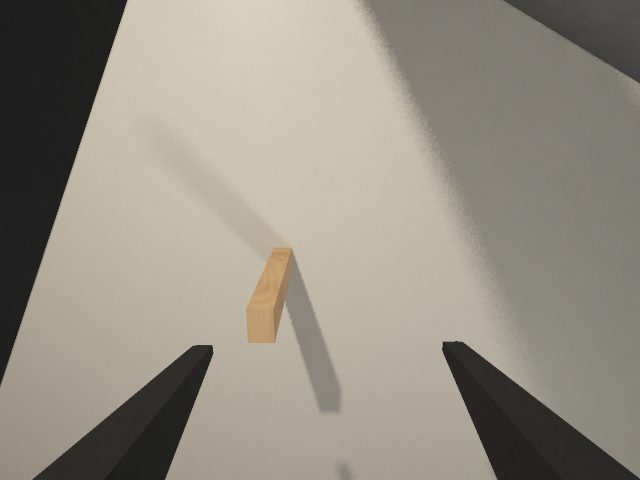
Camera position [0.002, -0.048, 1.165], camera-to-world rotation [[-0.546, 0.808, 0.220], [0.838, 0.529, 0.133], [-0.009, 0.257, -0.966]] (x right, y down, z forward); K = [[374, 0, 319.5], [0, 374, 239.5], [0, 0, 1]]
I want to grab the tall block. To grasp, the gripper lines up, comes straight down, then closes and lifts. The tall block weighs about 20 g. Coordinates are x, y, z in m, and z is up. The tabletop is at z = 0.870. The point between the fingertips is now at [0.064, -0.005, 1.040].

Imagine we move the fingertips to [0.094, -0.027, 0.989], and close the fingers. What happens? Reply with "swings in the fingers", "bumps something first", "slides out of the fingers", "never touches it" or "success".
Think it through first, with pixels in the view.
Open fingertips: [175, 319] and [341, 317]
Their height above the table: 0.119 m
Way in: clear.
Between the pads: nothing. They close 0.004 m short of it.
Answer: never touches it
